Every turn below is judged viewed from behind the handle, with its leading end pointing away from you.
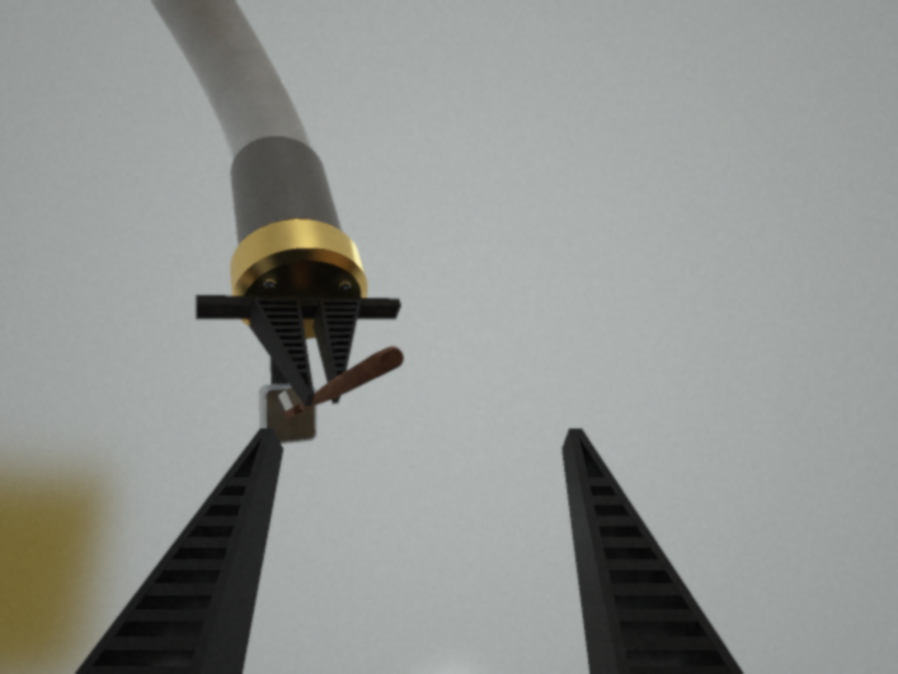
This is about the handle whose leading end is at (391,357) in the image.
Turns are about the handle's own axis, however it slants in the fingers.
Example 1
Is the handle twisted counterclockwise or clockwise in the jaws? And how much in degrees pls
21° clockwise
